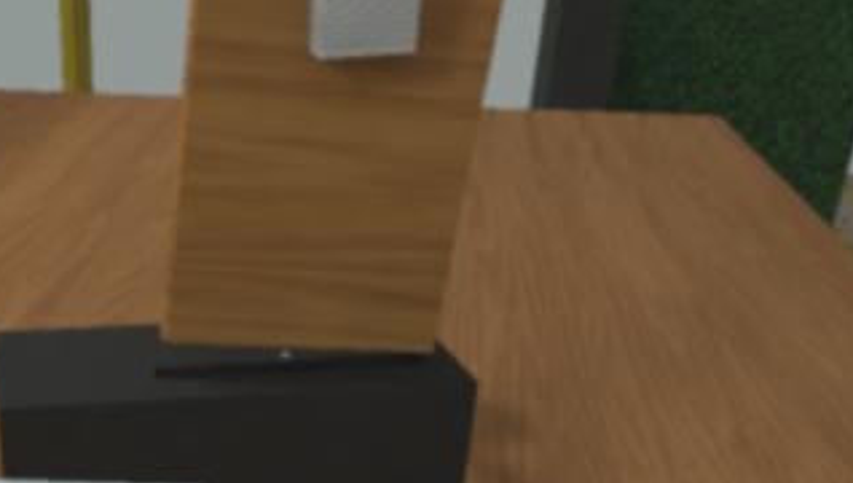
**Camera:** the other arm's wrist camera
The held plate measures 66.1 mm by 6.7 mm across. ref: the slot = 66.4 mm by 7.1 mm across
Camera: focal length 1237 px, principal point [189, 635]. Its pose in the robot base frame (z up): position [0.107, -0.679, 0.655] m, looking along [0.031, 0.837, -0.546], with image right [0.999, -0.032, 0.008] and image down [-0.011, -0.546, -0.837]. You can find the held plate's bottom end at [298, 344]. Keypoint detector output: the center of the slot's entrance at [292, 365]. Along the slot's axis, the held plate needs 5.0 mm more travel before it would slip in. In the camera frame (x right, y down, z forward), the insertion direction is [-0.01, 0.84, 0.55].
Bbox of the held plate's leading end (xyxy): [160, 334, 432, 353]
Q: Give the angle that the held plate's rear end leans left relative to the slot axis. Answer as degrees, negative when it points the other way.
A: -5
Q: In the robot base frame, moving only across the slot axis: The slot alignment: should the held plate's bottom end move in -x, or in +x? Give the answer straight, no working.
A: -x
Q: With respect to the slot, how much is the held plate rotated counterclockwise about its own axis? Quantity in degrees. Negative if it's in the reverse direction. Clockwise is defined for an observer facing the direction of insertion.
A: 2
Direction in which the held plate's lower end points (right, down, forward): [-0.10, 0.86, 0.50]
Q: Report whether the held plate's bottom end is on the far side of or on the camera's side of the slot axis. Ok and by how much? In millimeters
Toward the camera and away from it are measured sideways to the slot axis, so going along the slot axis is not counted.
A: 1.4 mm to the far side
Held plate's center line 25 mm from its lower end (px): [314, 236]
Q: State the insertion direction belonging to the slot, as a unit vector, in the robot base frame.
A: [0.00, 0.00, -1.00]
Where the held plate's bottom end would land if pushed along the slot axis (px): [297, 364]
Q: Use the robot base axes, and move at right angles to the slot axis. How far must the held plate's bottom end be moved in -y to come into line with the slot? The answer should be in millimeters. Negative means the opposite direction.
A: 1.2
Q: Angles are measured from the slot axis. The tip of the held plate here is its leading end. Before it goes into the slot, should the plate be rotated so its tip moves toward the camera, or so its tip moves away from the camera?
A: It should be rotated so its tip moves away from the camera.
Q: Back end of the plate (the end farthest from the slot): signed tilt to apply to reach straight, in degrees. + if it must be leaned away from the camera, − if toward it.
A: -3°
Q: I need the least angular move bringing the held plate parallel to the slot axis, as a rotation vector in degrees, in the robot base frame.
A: [3, -5, 0]
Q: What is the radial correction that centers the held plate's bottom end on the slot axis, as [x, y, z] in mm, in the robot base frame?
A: [-1.3, -1.2, 0.0]
